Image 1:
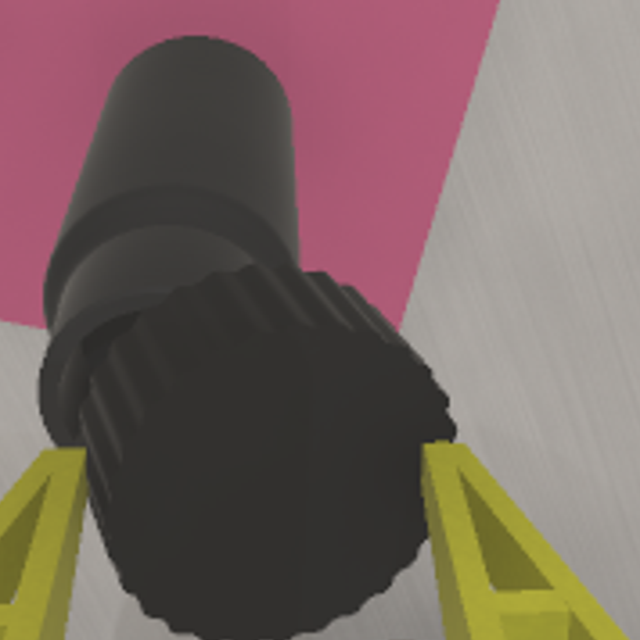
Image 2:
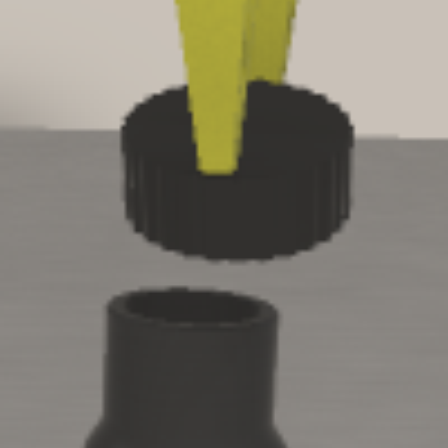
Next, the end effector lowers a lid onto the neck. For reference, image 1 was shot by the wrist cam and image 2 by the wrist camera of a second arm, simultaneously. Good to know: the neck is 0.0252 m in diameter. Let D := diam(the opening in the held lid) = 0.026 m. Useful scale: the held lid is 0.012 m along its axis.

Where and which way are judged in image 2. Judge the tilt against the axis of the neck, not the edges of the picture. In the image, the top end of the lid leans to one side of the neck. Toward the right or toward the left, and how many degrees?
Toward the left, 3°
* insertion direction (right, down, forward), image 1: [-0.07, -0.35, 0.94]
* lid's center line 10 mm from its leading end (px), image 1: (282,477)
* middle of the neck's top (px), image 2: (192,306)
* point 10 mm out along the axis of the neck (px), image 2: (195,238)
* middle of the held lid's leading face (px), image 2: (238,206)
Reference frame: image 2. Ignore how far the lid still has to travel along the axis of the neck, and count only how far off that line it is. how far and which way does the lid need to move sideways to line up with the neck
5.7 mm left
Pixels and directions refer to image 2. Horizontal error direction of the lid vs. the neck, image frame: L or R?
R
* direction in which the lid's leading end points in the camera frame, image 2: [-0.01, 0.82, 0.57]
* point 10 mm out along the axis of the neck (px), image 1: (153,450)
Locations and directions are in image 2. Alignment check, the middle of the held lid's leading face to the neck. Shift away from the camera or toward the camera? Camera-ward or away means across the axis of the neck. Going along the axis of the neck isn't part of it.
away
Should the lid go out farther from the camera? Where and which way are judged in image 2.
Yes
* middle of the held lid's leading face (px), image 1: (246,419)
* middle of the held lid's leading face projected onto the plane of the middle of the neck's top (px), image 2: (232,325)
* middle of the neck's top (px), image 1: (160,398)
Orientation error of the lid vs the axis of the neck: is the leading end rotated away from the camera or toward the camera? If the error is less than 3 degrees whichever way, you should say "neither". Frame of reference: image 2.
away
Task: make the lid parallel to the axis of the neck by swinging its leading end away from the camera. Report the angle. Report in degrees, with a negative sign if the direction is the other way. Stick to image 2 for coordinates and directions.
-18
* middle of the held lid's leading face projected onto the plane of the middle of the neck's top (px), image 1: (248,333)
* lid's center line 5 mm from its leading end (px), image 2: (237,173)
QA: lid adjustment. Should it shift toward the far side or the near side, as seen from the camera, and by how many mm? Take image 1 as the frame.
Far side, 8.2 mm
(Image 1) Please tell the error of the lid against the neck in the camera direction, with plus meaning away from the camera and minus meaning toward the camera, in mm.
-8.2 mm
